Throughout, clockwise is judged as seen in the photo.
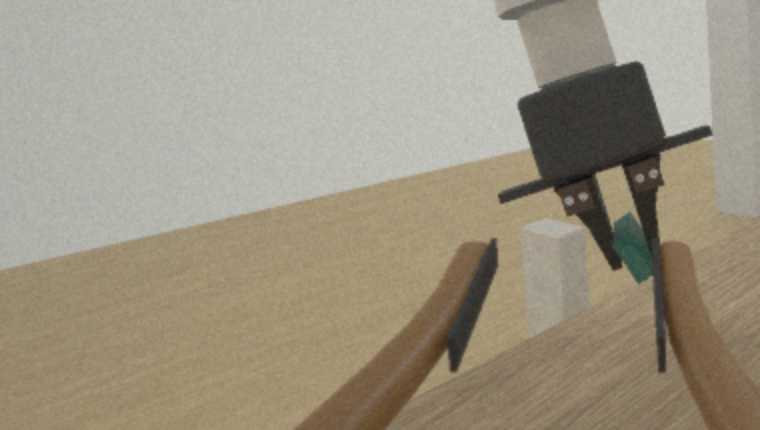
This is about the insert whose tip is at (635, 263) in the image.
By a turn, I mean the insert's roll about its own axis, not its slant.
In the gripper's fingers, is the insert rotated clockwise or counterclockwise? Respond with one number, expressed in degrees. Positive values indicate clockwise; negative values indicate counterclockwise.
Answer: -16

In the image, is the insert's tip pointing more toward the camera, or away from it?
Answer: toward

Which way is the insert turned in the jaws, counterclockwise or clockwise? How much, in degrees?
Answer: counterclockwise, 16°
